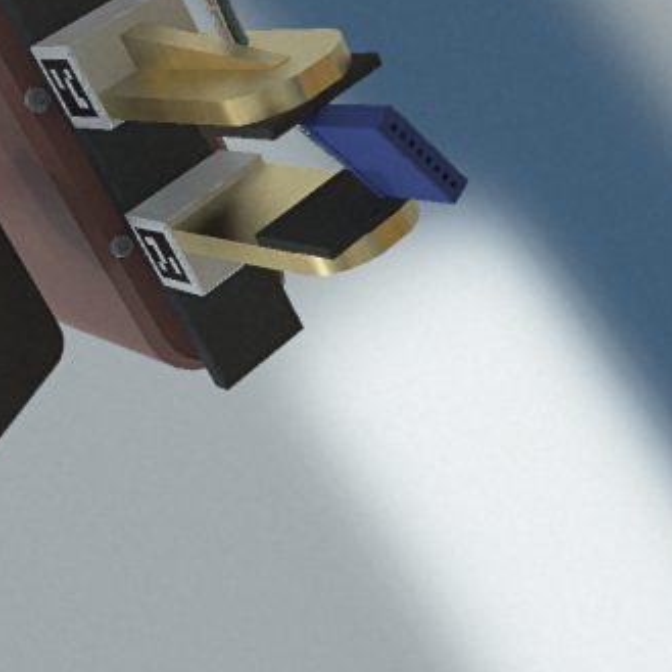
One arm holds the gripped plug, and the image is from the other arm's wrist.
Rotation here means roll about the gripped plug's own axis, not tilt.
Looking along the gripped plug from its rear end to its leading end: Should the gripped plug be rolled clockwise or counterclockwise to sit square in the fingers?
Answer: counterclockwise

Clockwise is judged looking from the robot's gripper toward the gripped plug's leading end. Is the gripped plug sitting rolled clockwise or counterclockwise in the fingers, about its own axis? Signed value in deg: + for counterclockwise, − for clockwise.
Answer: -23

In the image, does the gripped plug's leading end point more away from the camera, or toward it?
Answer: toward

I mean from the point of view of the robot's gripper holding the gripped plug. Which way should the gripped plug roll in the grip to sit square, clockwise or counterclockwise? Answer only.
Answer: counterclockwise
